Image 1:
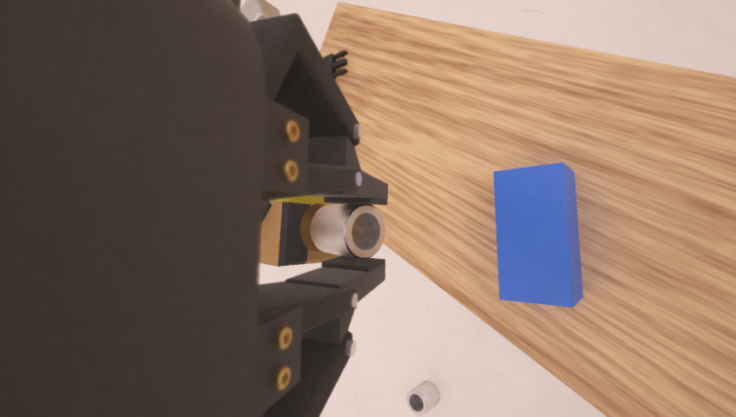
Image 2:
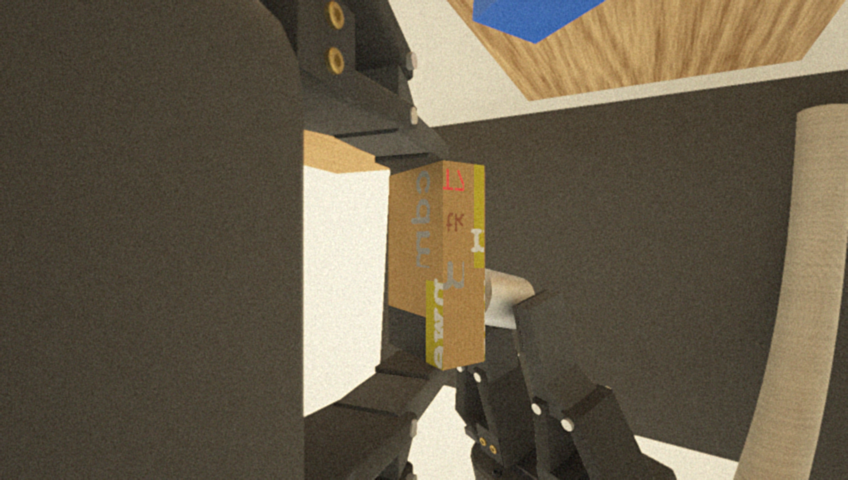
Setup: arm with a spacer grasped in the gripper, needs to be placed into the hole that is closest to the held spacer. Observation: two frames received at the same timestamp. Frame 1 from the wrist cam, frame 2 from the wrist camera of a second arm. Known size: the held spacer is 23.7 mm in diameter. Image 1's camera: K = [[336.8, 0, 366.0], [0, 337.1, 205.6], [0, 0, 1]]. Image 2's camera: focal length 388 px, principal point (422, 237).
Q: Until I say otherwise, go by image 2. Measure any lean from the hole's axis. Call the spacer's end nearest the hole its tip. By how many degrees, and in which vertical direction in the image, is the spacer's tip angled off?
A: 13° up

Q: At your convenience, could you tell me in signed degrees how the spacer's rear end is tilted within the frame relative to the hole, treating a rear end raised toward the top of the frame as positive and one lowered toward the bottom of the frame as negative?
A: -13°
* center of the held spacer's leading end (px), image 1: (331, 228)
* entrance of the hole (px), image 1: (318, 227)
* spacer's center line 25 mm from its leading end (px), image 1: (364, 231)
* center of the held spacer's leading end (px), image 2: (472, 294)
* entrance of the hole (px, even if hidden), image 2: (452, 291)
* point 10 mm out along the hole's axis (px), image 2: (471, 289)
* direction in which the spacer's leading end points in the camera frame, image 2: [-0.83, -0.23, -0.51]
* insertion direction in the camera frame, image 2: [-0.85, 0.00, -0.53]
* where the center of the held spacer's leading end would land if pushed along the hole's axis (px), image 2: (452, 296)
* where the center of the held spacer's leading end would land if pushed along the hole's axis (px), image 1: (315, 227)
